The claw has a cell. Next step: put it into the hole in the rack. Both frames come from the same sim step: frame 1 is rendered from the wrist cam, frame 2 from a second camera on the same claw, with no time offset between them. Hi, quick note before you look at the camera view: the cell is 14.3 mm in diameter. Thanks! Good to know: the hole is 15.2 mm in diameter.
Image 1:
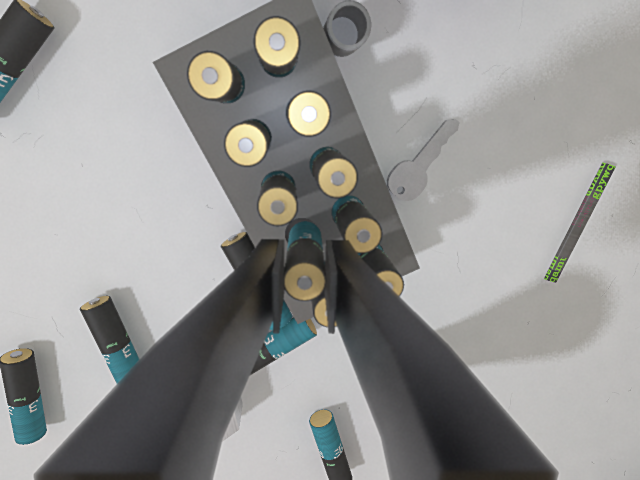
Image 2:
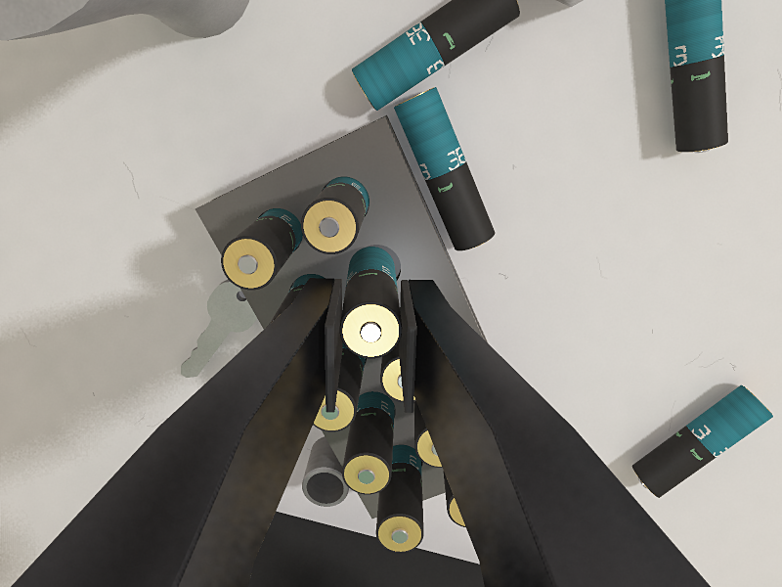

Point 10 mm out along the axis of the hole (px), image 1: [302, 241]
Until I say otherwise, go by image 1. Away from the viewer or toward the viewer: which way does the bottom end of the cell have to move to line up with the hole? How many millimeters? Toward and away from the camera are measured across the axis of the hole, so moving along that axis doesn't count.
Toward, 0.7 mm
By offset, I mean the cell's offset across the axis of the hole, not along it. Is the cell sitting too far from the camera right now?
Yes
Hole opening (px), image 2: [376, 268]
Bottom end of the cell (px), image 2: [371, 268]
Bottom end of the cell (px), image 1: [305, 236]
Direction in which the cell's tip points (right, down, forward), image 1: [-0.03, -0.33, 0.94]
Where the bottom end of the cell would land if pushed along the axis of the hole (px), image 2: [372, 266]
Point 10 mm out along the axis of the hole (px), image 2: [375, 277]
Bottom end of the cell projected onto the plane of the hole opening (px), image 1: [305, 235]
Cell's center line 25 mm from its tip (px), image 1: [305, 255]
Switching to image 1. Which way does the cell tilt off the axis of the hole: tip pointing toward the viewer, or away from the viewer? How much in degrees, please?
Away, 0.5°
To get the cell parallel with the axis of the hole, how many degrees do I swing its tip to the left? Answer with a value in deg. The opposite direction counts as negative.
3.2
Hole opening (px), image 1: [301, 234]
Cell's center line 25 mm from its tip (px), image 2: [371, 294]
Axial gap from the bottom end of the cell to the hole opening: 2.1 mm
